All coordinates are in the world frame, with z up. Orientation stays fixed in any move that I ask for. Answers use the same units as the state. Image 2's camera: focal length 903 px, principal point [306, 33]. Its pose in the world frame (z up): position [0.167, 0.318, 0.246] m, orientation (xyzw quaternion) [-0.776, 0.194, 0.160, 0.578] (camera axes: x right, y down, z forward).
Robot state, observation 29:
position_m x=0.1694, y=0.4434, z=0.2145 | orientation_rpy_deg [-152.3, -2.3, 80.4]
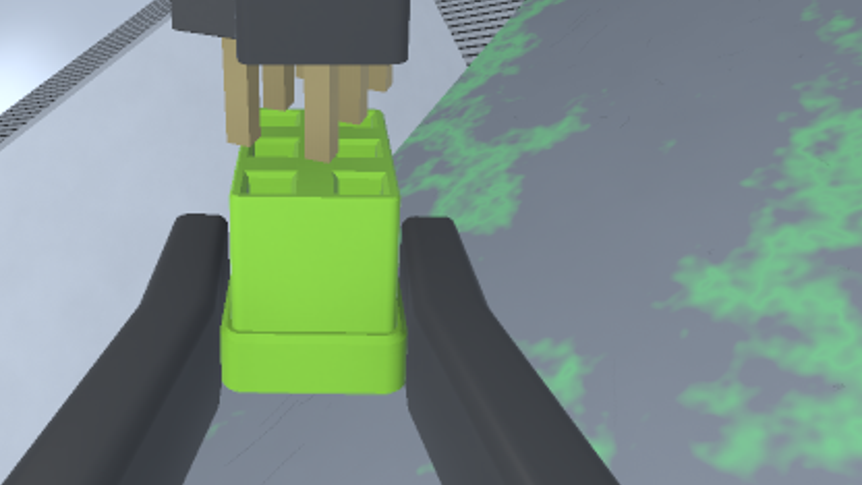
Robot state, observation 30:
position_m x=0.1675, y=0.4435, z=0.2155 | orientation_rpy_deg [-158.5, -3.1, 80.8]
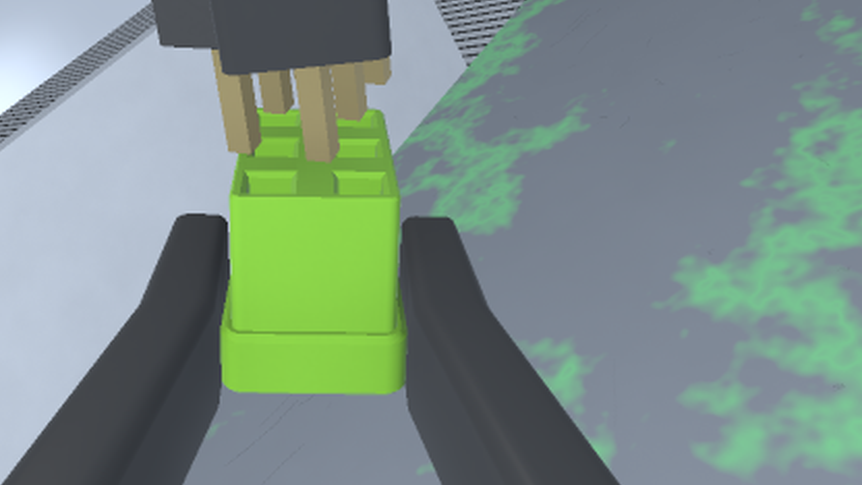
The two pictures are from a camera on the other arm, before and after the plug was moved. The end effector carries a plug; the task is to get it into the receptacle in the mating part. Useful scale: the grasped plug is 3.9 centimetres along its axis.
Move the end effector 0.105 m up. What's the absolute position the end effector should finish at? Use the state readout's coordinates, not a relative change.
x=0.1675, y=0.4435, z=0.3205
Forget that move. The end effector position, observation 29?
x=0.1694, y=0.4434, z=0.2145
